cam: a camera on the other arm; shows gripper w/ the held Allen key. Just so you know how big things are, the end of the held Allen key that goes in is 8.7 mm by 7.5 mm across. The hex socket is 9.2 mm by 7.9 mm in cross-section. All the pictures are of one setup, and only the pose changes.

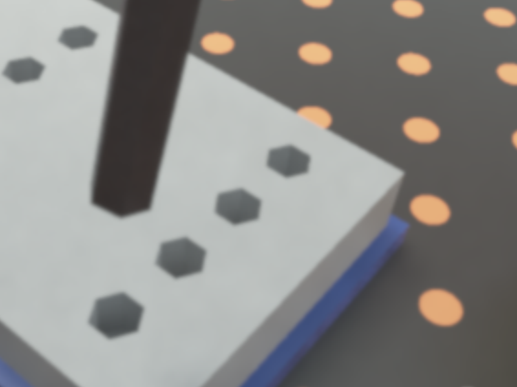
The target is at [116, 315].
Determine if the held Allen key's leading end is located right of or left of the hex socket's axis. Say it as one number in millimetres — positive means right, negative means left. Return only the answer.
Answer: 1
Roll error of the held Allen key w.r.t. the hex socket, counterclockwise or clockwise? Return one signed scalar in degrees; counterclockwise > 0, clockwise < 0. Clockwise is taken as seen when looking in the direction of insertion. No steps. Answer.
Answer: 15
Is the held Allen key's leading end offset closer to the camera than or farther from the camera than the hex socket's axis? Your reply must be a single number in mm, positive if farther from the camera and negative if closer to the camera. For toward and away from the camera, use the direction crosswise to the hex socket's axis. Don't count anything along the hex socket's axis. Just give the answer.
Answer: -2
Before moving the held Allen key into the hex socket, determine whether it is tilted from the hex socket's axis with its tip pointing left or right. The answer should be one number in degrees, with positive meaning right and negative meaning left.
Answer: -11
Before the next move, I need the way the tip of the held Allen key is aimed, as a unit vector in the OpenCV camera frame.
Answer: [-0.22, 0.75, 0.63]

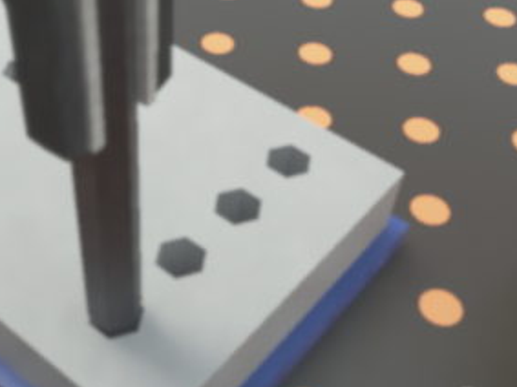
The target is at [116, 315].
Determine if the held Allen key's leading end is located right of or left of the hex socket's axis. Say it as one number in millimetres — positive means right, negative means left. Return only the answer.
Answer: 0
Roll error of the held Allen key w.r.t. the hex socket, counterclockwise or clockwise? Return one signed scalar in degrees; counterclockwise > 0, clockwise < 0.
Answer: 0
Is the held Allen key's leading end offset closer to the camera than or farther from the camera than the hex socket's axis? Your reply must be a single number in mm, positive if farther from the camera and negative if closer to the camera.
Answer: 0
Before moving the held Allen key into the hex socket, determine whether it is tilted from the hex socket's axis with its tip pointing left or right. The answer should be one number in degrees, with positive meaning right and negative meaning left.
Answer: 0
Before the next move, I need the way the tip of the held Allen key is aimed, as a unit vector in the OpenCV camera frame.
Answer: [-0.04, 0.67, 0.75]

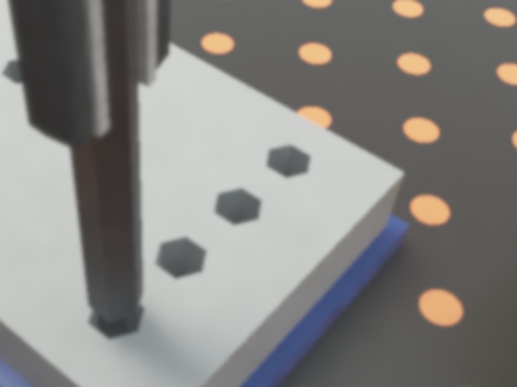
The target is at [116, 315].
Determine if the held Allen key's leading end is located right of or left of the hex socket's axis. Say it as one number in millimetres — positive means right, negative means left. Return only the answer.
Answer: 0
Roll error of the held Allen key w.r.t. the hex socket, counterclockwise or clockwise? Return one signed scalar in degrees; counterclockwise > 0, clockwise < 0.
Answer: 0
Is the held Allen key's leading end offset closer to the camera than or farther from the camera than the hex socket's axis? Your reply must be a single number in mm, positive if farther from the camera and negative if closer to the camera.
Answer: 0
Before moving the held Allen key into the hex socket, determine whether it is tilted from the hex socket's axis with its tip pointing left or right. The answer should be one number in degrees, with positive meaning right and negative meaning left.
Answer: 0
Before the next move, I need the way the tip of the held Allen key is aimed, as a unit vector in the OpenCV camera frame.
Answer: [-0.04, 0.66, 0.75]

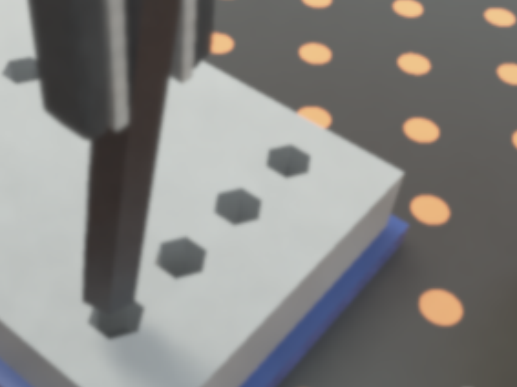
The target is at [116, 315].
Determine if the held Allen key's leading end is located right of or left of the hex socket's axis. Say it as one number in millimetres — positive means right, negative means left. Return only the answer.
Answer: -1
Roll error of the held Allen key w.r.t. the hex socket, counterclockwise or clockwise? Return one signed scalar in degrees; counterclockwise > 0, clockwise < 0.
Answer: 15
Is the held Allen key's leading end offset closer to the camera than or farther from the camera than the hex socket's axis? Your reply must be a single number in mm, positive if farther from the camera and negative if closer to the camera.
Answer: -2
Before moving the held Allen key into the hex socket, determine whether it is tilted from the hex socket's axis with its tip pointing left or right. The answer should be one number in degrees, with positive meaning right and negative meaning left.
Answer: -6
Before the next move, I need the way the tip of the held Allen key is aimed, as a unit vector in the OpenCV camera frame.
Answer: [-0.15, 0.61, 0.78]

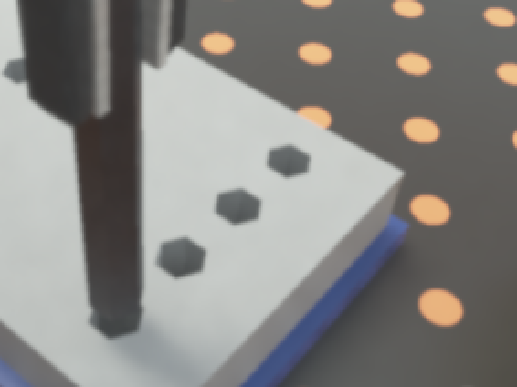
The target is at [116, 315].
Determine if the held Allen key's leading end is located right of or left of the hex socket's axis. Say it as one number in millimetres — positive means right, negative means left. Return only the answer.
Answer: 0
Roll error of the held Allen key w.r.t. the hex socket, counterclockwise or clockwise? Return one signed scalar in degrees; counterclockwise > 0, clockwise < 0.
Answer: 4
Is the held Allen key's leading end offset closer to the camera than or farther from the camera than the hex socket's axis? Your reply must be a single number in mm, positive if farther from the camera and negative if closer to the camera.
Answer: -2
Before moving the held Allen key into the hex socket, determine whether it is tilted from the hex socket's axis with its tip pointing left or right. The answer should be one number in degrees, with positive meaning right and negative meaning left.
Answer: -1
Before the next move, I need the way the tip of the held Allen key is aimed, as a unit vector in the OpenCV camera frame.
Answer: [-0.05, 0.70, 0.72]

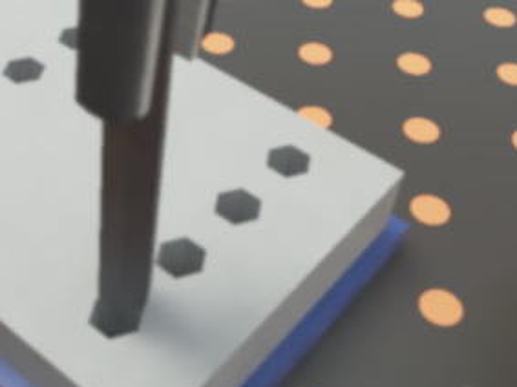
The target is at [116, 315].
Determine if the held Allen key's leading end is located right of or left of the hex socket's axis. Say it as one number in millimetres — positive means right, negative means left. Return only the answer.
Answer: 1
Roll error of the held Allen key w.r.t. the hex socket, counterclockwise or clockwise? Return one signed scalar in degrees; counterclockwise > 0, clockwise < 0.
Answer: 0
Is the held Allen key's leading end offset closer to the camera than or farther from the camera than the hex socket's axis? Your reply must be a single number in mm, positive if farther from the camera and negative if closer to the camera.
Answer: 2
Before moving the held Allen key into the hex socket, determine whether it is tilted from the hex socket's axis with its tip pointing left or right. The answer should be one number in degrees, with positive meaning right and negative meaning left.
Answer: -4
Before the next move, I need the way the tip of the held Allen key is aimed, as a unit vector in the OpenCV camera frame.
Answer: [-0.11, 0.71, 0.69]

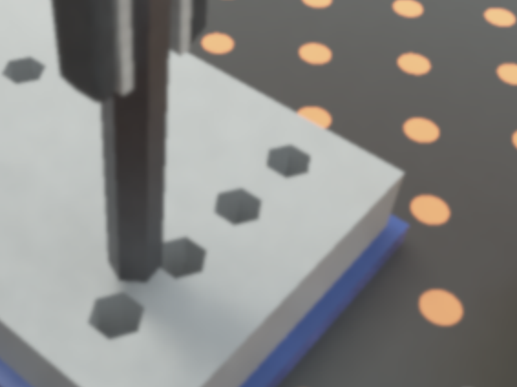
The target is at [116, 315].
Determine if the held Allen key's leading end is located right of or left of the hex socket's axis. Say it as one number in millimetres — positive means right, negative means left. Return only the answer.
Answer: 3
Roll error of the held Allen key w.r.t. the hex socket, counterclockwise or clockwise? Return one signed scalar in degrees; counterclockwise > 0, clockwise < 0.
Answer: -22
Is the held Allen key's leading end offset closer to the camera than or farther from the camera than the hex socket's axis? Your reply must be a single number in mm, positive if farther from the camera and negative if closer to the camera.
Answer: 7
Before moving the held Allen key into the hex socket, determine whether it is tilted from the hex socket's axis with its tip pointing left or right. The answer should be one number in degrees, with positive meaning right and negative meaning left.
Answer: -1
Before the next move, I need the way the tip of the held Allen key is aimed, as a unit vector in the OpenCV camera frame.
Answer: [-0.06, 0.67, 0.74]

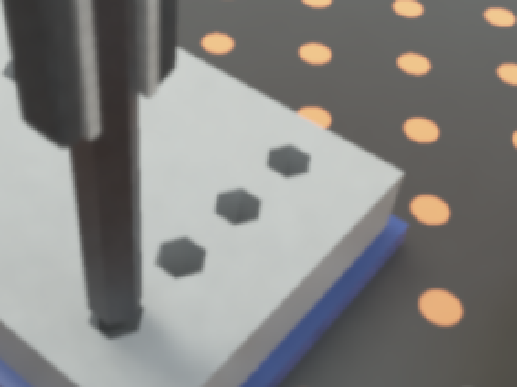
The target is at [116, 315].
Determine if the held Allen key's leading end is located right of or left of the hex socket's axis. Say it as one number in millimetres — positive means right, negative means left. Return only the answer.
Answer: 0
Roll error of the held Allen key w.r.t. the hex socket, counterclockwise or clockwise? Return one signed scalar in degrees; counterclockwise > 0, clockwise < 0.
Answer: 0
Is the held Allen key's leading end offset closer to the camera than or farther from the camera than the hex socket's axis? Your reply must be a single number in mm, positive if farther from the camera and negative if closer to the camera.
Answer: 0
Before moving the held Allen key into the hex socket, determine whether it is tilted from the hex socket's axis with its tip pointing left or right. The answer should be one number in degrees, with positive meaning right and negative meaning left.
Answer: 0
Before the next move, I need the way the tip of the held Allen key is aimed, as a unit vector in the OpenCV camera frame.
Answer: [-0.04, 0.66, 0.75]
